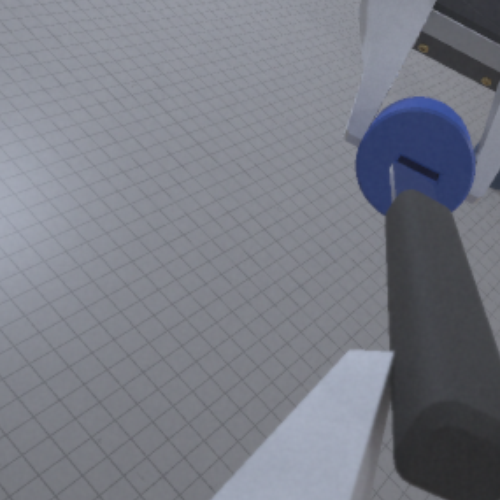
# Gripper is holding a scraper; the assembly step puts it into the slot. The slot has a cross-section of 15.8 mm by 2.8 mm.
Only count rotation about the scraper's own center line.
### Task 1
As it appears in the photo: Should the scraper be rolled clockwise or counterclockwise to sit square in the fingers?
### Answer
counterclockwise

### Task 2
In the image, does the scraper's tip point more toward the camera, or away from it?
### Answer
away

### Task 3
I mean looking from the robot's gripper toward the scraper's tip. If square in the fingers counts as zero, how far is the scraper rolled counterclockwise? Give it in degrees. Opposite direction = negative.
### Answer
-29
